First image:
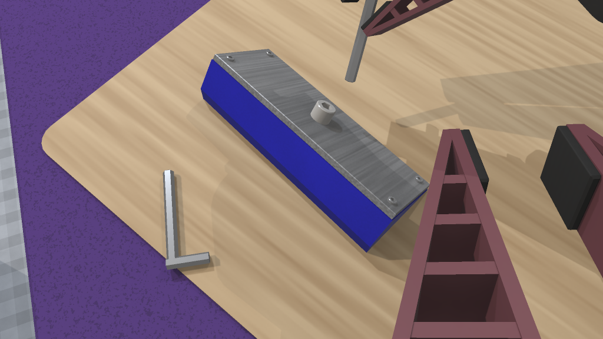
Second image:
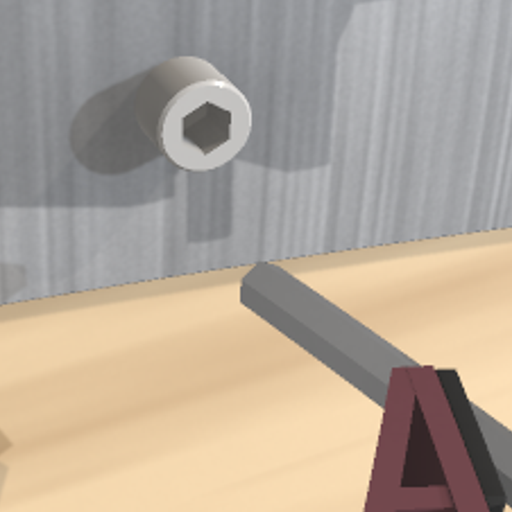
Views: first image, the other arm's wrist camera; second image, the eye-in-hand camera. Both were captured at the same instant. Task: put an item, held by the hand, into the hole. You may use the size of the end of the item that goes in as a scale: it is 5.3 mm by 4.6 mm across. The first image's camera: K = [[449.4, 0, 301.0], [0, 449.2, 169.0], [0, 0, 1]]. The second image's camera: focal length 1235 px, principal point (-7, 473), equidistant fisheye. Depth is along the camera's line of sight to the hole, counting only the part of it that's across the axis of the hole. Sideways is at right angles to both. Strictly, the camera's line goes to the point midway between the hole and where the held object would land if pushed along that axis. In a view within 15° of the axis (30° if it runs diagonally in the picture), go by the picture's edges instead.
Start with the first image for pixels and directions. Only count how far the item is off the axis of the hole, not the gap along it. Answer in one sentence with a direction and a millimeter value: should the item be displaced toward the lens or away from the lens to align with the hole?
It should be displaced 10.5 mm toward the lens.
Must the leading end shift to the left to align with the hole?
Yes
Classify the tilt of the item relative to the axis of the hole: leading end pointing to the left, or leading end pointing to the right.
Right
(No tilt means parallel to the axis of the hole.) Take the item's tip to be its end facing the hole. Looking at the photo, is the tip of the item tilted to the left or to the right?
To the right.
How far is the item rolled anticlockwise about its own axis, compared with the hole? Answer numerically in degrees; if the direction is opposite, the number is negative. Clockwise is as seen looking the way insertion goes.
2
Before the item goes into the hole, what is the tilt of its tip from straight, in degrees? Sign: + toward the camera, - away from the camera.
+7°
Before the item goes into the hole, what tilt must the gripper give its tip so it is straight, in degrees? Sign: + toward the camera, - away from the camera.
-7°
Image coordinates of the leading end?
(349, 81)
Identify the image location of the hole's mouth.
(326, 106)
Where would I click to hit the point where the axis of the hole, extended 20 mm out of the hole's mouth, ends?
(346, 72)
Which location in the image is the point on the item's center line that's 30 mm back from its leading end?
(366, 18)
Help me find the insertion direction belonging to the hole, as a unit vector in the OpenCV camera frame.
[-0.43, 0.71, 0.56]
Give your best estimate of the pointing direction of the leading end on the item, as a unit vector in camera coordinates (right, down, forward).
[-0.21, 0.87, 0.45]
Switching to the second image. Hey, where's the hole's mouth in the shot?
(206, 128)
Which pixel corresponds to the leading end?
(256, 282)
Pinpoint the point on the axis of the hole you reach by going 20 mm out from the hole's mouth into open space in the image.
(289, 218)
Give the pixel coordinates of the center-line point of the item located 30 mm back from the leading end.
(480, 445)
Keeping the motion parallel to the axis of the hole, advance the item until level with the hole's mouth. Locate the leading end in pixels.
(208, 221)
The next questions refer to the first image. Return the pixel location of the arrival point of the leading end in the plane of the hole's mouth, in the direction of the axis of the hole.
(337, 101)
